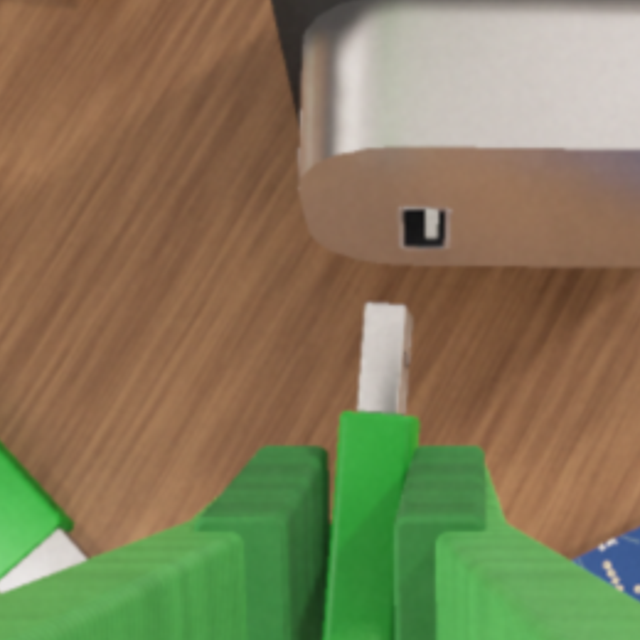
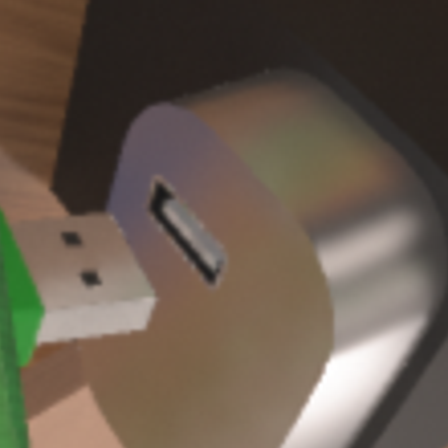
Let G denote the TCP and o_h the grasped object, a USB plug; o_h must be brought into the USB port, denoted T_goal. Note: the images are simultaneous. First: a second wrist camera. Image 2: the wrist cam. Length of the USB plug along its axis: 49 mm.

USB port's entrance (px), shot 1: [424, 229]
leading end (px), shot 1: [390, 309]
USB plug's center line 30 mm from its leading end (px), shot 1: [370, 571]
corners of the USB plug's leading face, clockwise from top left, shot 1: [365, 302], [406, 305], [413, 315], [375, 313]
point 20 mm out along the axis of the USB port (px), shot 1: [423, 391]
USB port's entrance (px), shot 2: [185, 232]
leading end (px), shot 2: [128, 269]
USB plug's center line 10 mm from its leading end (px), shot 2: [34, 280]
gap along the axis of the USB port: 11.4 mm
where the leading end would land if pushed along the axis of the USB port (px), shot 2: [218, 234]
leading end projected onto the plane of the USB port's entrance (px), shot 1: [391, 215]
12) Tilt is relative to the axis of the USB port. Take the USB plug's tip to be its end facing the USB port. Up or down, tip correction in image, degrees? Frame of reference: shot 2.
Up 12°
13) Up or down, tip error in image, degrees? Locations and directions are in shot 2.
Down 12°
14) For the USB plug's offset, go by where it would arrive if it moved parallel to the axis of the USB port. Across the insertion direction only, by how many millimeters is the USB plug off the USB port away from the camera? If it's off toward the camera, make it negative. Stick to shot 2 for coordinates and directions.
-5.6 mm
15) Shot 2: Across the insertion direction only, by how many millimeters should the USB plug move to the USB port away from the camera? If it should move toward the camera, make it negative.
+5.6 mm
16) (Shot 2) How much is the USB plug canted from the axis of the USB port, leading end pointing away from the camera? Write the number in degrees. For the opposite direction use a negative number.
-3
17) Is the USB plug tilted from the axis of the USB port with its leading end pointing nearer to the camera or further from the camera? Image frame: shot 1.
nearer
